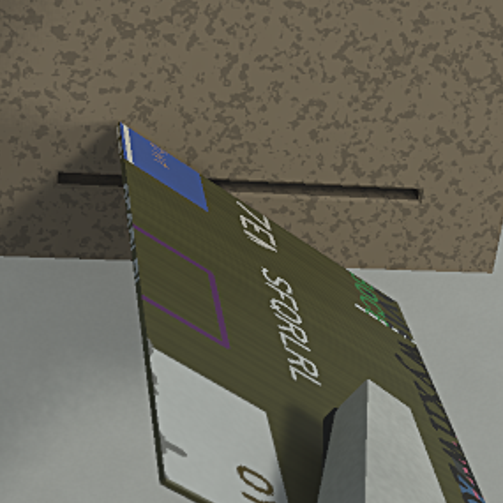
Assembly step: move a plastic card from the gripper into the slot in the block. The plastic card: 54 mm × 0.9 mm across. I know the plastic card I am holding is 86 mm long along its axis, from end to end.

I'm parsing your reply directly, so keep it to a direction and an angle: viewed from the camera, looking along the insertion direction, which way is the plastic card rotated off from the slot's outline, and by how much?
clockwise 32°

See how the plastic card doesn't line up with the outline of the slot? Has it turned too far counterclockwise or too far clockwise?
clockwise

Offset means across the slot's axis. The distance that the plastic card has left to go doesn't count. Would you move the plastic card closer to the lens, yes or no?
Yes

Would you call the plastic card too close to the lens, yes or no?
No

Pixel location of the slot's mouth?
(243, 188)

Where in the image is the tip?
(264, 218)

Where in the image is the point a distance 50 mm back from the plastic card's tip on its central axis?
(319, 399)

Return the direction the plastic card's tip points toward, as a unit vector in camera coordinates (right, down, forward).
[-0.18, -0.49, 0.85]

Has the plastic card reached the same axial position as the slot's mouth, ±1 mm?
yes

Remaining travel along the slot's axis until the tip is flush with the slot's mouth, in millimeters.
0.4 mm

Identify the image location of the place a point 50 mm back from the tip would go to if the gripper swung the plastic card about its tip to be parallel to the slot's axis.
(319, 396)

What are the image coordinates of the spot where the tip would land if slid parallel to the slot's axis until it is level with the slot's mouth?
(263, 217)
